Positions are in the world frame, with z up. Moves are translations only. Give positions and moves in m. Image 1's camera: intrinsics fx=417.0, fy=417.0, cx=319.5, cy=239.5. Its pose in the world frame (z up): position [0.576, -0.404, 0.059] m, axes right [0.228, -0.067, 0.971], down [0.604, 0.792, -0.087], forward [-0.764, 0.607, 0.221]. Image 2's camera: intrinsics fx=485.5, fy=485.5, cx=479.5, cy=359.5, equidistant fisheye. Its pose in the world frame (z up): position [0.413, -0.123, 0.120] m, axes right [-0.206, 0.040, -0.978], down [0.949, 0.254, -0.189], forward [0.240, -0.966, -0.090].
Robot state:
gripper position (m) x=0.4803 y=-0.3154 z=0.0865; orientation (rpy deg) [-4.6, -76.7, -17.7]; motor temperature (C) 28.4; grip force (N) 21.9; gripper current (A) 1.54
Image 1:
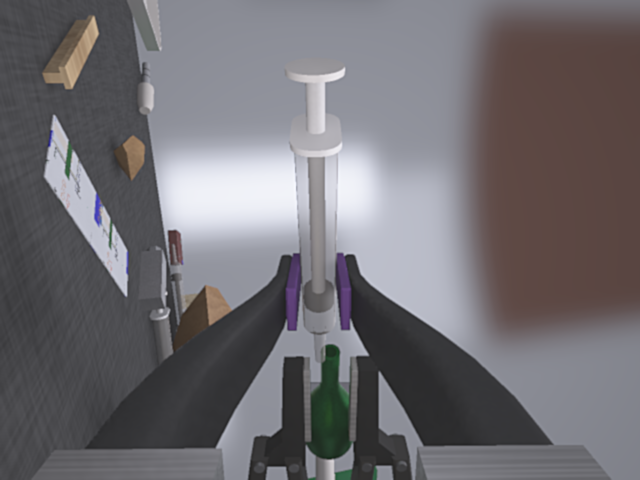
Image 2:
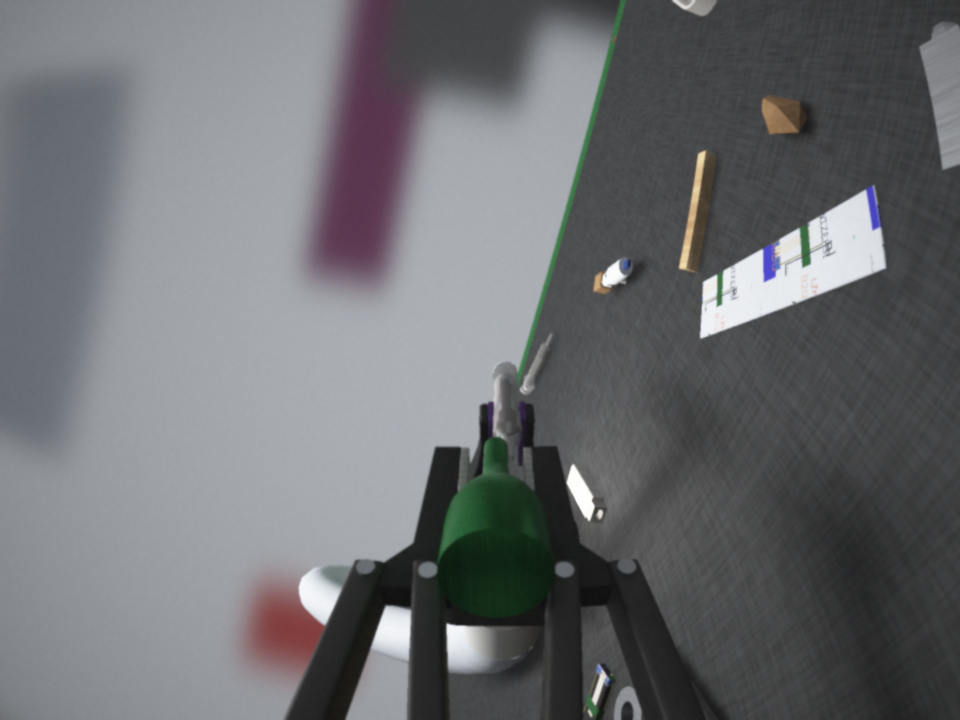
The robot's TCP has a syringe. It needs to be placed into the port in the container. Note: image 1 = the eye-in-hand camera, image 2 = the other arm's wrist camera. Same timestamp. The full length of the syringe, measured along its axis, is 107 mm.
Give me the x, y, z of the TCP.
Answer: x=0.4803 y=-0.3154 z=0.0865
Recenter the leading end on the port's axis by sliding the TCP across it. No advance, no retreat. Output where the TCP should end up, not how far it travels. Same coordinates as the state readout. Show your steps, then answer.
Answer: Now at x=0.4803 y=-0.3154 z=0.0865
Move by x=-0.0048 y=-0.0004 z=0.0054
x: 0.4803 - 0.0048 = 0.4755
y: -0.3154 - 0.0004 = -0.3158
z: 0.0865 + 0.0054 = 0.0919
=> x=0.4755 y=-0.3158 z=0.0919
